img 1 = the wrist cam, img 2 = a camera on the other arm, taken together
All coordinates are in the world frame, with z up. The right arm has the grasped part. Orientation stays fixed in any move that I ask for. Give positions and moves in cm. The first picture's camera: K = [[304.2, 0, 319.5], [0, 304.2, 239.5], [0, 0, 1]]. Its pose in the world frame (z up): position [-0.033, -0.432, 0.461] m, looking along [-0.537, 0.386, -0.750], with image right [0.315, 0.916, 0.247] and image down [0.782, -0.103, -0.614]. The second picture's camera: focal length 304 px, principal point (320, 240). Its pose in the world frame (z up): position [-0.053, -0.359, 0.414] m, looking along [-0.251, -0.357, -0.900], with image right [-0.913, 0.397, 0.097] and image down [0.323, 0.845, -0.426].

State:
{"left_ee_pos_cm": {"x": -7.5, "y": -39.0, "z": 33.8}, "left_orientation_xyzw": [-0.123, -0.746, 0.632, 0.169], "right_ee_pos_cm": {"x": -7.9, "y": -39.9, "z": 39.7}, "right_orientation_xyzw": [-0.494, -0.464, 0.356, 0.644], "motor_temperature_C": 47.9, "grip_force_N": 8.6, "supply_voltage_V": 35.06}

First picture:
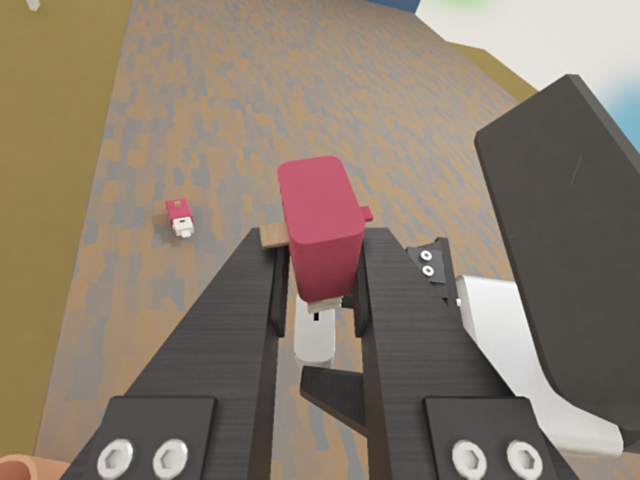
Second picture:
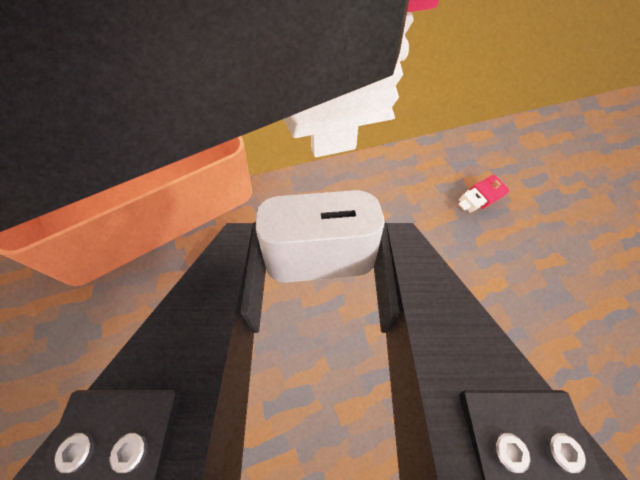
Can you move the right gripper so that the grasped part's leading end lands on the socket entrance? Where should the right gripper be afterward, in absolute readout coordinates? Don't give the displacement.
{"x": -8.1, "y": -39.5, "z": 37.9}
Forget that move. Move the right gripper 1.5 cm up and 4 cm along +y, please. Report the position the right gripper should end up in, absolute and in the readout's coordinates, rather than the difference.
{"x": -7.9, "y": -35.9, "z": 41.2}
